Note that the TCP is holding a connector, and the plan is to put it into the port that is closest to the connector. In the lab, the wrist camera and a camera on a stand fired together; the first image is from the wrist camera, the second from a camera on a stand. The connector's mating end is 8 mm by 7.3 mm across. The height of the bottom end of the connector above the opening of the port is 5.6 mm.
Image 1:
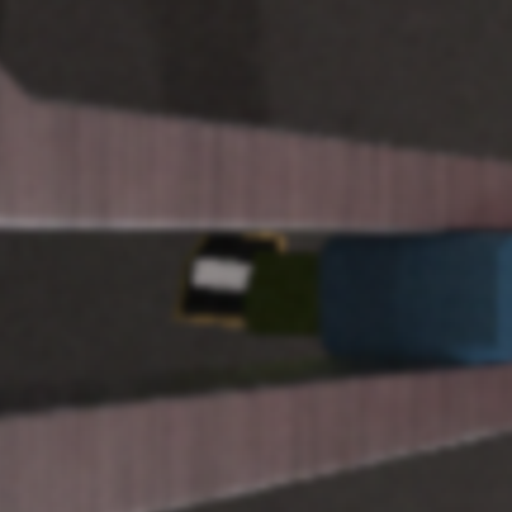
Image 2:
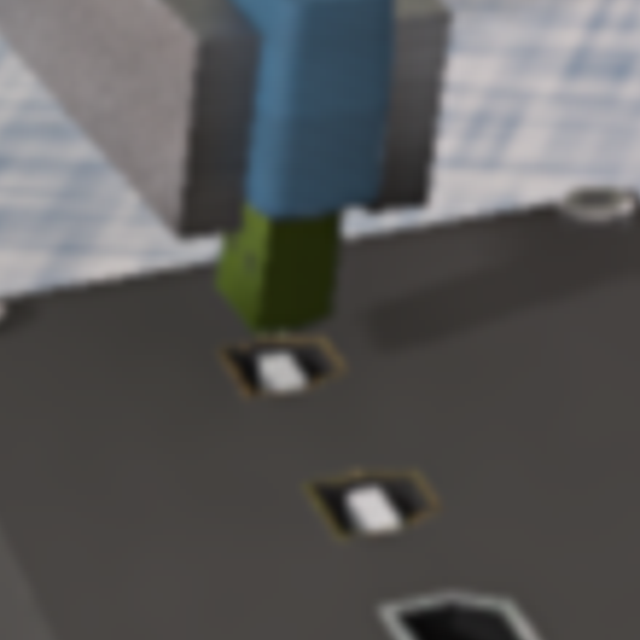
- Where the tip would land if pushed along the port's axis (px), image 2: x=280, y=371
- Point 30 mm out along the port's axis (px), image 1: x=445, y=317
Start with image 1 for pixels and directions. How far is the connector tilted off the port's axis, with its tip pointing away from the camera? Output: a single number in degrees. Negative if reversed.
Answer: -7
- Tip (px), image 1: x=283, y=291
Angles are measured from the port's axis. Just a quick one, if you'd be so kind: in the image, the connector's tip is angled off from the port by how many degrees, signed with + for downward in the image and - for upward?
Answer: +7°
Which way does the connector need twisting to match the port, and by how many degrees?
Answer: Clockwise, 7°
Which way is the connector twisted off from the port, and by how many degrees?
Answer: Counterclockwise, 7°
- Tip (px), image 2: x=277, y=307
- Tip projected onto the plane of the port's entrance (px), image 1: x=248, y=284
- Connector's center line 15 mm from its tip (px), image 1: x=407, y=293
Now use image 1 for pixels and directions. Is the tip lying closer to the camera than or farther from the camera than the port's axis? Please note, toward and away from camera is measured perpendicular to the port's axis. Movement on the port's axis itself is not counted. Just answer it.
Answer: Farther
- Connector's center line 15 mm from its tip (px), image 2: x=295, y=142
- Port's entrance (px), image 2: x=283, y=364
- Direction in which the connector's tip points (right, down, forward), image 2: [-0.12, 0.91, 0.39]
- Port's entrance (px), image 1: x=237, y=276
